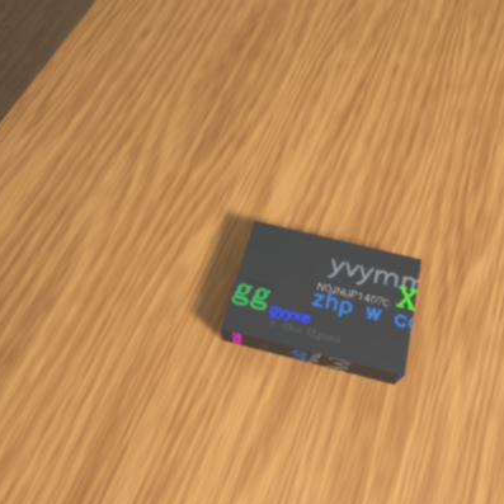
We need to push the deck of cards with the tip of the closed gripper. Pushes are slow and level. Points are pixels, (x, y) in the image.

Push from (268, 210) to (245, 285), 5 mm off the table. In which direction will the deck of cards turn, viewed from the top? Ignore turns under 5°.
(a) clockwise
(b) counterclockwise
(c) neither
b
